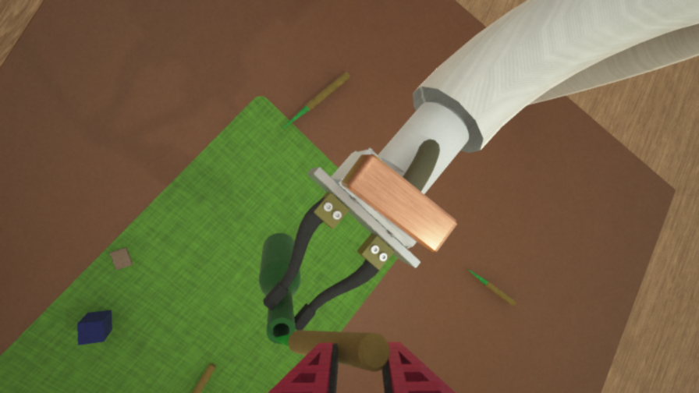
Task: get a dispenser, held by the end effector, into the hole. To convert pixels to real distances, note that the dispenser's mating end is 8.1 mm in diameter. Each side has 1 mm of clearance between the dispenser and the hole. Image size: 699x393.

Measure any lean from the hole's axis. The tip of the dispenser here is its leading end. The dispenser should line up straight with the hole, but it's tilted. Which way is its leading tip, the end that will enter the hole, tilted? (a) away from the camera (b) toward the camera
a
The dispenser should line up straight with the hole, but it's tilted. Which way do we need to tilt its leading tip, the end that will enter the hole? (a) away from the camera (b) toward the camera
b
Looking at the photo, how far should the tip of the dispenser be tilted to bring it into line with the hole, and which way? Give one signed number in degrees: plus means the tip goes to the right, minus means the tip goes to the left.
13°
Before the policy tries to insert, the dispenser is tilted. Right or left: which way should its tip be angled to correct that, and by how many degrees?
Right, 13 degrees
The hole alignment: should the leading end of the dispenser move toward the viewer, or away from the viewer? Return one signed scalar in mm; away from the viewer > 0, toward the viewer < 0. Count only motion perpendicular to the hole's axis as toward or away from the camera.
-3.1
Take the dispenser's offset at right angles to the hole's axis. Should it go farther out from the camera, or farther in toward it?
Farther in toward the camera, 3.1 mm.
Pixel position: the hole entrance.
(281, 330)
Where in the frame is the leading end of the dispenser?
(276, 338)
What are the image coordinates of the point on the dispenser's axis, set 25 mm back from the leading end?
(286, 340)
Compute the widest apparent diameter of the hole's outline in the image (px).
18
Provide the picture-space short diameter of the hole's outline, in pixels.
15
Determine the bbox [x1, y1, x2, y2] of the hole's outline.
[272, 323, 289, 338]
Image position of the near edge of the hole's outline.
(280, 323)
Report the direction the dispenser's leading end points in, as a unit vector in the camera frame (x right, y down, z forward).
[-0.40, 0.31, 0.86]
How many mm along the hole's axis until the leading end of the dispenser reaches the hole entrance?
2.7 mm
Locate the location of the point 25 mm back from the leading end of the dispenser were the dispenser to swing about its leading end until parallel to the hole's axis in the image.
(276, 365)
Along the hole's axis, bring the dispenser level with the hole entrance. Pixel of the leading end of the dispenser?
(276, 336)
